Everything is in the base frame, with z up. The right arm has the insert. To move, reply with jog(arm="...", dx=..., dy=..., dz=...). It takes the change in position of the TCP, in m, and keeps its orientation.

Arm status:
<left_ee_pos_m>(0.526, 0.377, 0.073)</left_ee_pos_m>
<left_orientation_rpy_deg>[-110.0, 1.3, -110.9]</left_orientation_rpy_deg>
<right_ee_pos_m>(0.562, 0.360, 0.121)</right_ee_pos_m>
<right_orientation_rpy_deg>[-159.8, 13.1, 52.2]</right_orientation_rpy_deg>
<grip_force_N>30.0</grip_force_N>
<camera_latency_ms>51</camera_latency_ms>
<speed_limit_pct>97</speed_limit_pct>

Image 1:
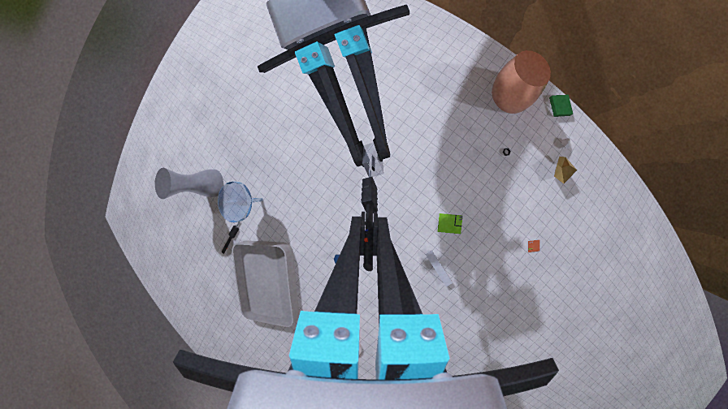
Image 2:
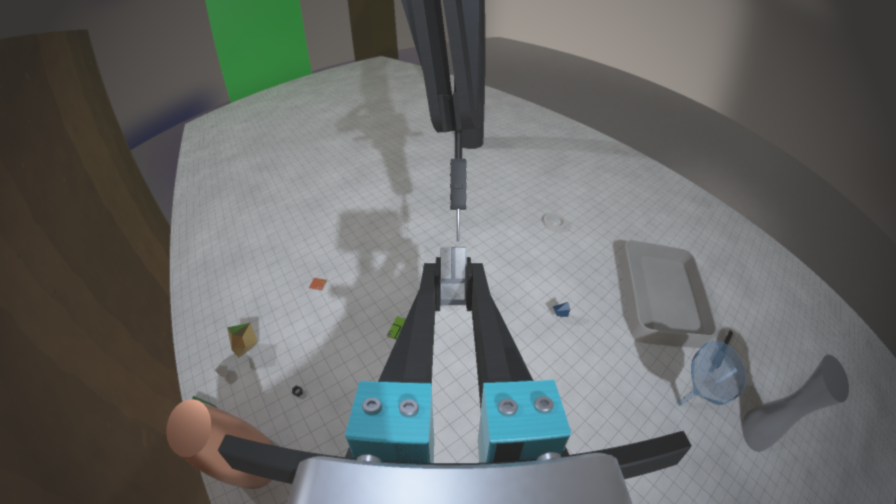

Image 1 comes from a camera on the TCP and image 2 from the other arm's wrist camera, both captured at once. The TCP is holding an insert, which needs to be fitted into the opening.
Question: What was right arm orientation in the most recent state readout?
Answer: [-159.8, 13.1, 52.2]
